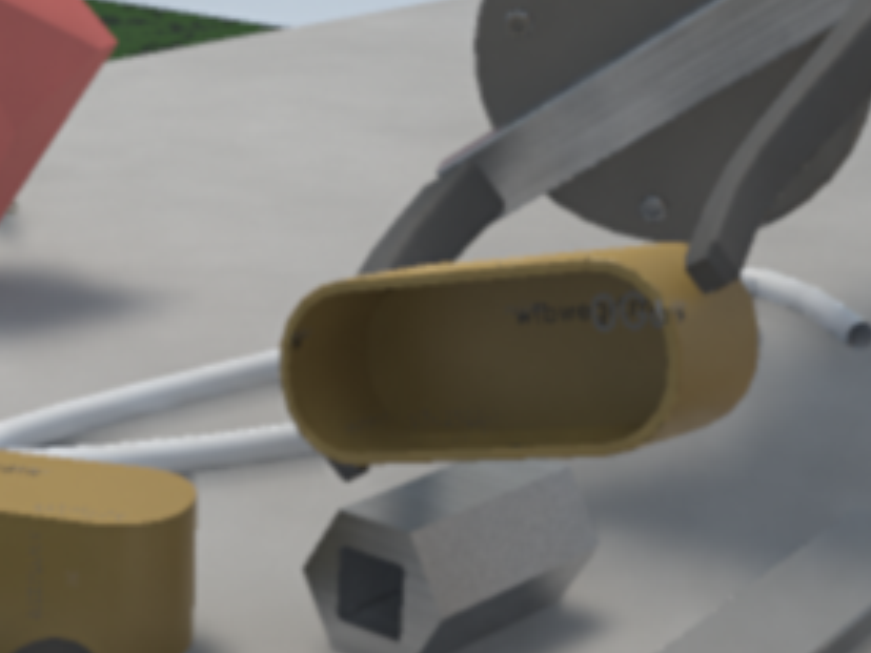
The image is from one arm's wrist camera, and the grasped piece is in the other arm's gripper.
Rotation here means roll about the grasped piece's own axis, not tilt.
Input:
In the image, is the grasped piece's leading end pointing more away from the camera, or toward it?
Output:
toward
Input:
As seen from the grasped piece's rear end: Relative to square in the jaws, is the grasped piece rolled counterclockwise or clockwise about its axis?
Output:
counterclockwise
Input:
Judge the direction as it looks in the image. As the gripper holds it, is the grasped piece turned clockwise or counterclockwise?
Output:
clockwise
